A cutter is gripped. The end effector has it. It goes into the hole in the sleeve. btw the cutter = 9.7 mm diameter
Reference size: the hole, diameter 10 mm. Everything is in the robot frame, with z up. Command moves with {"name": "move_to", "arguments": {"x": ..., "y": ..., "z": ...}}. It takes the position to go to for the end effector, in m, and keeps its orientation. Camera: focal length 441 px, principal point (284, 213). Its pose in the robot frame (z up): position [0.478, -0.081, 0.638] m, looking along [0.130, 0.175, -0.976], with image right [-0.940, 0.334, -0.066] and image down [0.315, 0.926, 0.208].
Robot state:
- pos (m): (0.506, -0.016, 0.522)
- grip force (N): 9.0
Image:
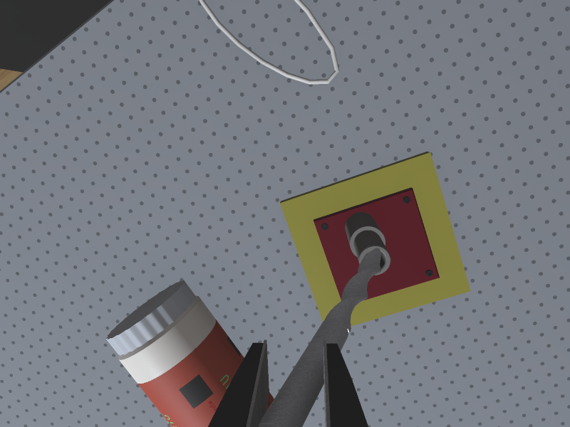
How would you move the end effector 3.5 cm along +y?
{"name": "move_to", "arguments": {"x": 0.506, "y": 0.019, "z": 0.522}}
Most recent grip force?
9.0 N
